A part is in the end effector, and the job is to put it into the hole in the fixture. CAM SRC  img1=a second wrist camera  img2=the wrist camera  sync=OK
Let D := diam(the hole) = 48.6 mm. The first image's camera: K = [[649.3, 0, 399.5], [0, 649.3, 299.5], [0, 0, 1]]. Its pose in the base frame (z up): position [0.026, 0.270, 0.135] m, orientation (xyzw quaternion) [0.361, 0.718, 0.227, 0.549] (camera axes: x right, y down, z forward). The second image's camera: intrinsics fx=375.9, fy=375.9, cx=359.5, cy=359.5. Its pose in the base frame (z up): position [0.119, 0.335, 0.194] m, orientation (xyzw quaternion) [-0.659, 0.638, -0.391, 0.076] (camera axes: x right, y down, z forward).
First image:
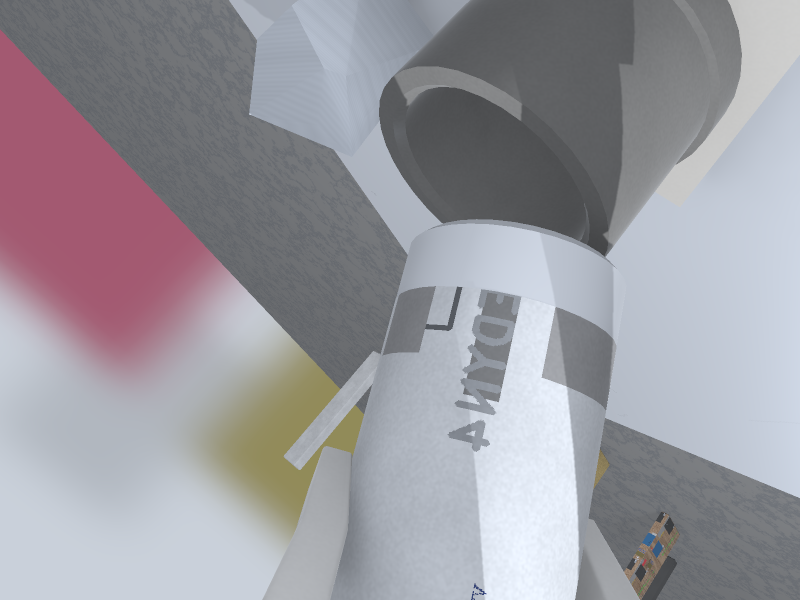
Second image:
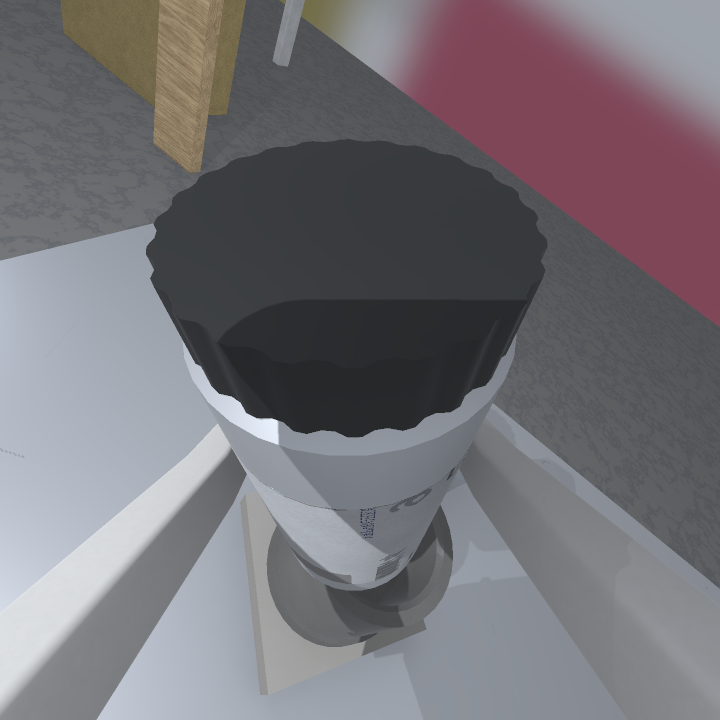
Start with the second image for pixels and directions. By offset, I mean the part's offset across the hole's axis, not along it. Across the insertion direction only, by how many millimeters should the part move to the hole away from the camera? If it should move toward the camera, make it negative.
+13 mm

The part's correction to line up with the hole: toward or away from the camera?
Away

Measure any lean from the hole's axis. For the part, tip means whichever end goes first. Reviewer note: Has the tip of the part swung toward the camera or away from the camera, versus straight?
The tip has swung 22° away from the camera.

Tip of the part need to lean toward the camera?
Yes

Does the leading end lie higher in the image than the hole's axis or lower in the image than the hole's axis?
Higher

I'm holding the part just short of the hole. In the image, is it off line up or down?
up
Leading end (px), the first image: (515, 265)
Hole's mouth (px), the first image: (484, 184)
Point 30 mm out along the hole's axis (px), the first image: (400, 280)
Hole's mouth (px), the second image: (385, 529)
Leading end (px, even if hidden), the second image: (354, 513)
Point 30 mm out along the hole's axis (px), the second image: (427, 503)
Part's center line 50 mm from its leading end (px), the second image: (353, 450)
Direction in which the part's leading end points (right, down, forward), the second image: [-0.01, 0.63, 0.78]
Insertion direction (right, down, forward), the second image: [-0.42, 0.60, 0.68]
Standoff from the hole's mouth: 9 mm
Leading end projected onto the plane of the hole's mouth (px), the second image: (344, 521)
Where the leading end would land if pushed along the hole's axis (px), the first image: (539, 236)

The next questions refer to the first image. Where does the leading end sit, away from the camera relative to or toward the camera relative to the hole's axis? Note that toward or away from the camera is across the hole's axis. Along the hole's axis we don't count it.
Away
